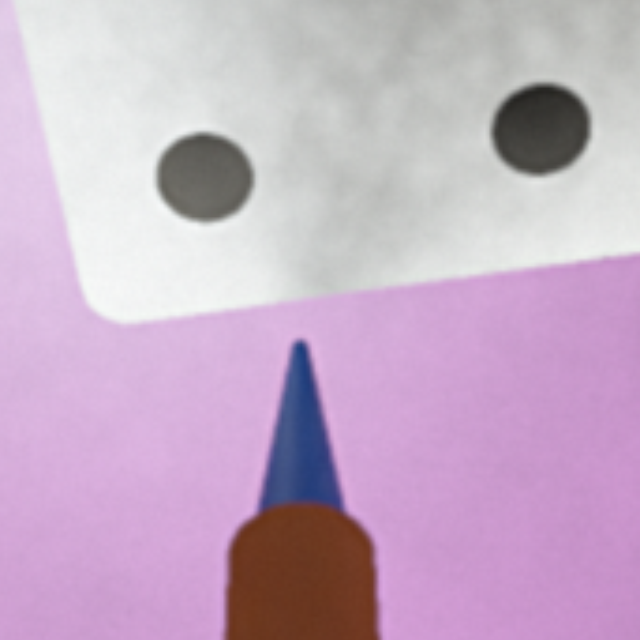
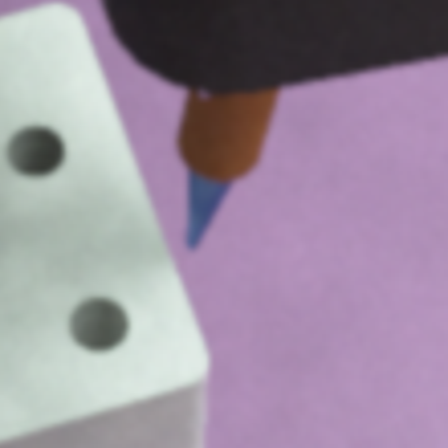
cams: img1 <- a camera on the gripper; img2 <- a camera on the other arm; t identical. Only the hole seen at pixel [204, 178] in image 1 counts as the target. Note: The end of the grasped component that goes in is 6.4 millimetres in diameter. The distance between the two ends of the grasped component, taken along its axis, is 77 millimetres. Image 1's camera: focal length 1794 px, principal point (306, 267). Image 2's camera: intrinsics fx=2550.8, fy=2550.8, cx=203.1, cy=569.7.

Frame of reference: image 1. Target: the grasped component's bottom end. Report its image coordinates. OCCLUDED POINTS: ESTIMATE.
(300, 346)
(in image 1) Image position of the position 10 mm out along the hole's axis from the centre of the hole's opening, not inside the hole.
(197, 244)
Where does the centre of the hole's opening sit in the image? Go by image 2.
(98, 324)
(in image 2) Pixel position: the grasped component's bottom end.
(191, 245)
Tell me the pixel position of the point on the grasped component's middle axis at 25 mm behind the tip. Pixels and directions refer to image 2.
(224, 124)
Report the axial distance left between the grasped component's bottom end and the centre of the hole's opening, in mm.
2.9 mm
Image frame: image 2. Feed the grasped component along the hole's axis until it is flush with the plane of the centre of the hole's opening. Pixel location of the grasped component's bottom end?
(191, 257)
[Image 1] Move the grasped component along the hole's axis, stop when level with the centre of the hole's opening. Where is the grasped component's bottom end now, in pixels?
(300, 326)
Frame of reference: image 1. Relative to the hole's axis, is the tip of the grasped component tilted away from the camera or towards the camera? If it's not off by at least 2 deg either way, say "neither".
towards
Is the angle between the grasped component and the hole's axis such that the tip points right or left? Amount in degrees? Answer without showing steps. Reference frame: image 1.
left, 0.7 deg
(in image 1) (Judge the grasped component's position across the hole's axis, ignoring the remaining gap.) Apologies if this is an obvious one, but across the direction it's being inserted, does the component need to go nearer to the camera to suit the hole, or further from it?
nearer
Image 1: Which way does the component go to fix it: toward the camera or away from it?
Toward the camera, 11.2 mm.
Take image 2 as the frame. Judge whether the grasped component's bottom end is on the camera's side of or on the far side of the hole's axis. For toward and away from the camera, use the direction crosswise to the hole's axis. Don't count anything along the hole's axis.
far side
